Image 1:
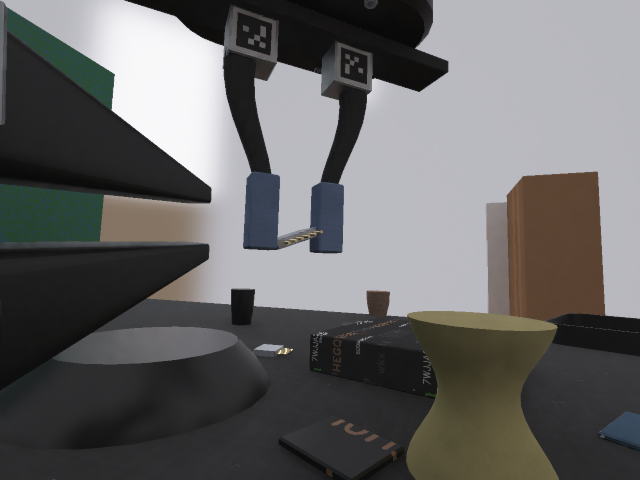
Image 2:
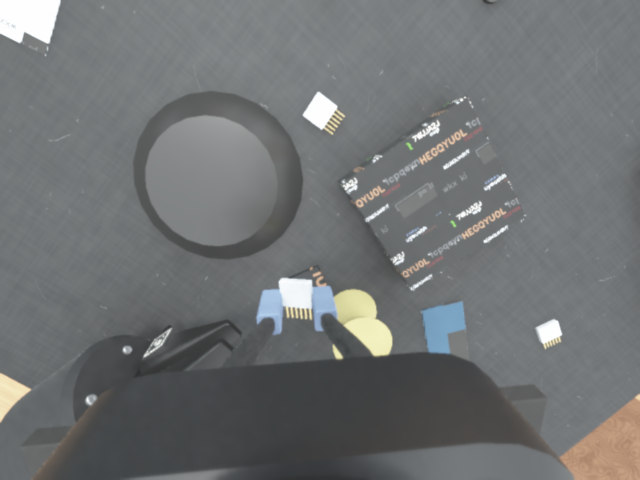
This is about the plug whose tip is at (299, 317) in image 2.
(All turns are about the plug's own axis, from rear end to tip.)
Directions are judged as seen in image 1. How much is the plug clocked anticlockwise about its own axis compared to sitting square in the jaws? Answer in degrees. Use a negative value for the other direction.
21

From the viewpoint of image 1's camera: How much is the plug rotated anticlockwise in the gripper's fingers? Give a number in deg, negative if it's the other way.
21

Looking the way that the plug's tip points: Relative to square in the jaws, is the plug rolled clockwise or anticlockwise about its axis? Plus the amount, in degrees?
21 deg clockwise

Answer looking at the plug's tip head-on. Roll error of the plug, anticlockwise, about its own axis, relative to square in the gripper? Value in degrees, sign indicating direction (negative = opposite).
21
